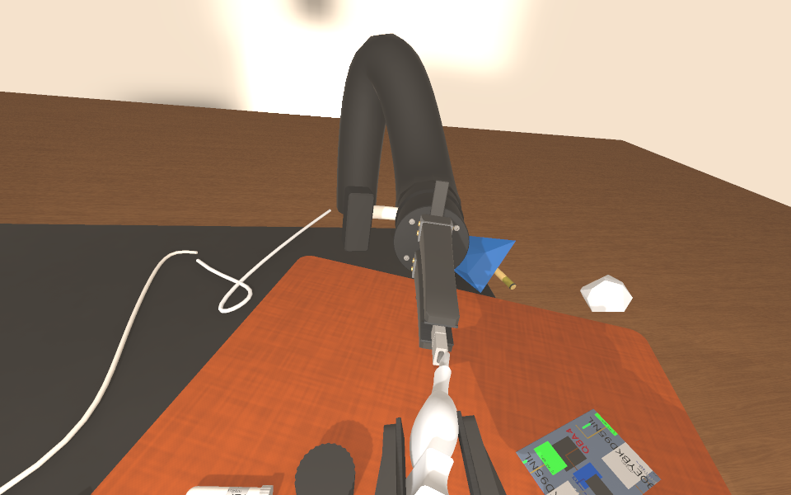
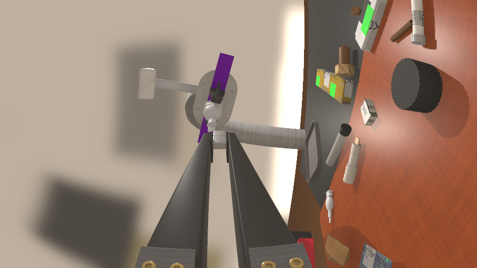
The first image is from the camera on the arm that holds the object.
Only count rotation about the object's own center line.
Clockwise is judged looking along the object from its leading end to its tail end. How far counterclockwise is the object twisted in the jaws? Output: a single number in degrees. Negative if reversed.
30
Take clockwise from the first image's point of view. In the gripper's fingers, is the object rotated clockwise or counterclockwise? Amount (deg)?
Clockwise, 30°
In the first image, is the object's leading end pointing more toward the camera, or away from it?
Away
